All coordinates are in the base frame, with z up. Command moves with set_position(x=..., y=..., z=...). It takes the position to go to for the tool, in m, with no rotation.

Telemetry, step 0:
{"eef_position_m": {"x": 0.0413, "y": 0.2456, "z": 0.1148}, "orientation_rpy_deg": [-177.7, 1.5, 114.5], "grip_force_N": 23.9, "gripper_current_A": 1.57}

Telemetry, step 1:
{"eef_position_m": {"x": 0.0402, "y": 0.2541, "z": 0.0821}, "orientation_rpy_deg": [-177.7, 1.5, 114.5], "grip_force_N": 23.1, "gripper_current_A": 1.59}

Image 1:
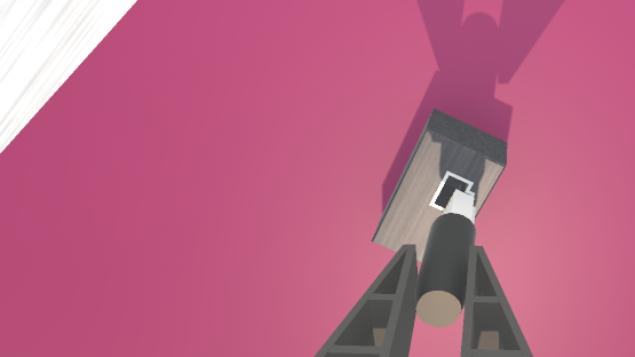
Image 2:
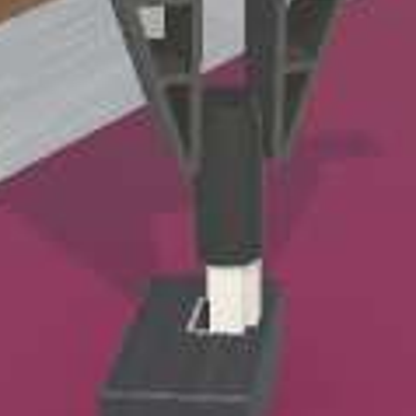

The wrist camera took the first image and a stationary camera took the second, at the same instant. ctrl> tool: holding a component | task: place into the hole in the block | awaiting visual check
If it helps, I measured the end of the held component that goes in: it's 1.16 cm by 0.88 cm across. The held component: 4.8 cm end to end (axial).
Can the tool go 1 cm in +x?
set_position(x=0.0502, y=0.2541, z=0.0821)

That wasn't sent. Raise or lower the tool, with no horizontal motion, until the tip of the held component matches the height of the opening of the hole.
set_position(x=0.0402, y=0.2541, z=0.0813)

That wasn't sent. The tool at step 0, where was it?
{"x": 0.0413, "y": 0.2456, "z": 0.1148}

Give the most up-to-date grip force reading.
23.1 N
